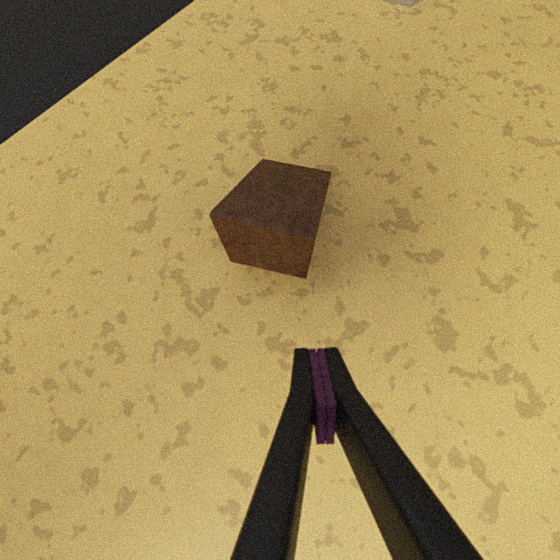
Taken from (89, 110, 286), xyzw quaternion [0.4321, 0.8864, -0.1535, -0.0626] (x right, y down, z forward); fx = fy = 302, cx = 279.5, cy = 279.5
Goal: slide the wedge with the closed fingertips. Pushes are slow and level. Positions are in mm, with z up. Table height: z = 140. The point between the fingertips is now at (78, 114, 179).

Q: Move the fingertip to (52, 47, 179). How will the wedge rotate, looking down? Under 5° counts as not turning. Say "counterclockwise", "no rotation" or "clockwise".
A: clockwise

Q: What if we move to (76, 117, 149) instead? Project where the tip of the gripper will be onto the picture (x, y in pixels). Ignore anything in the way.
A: (317, 369)
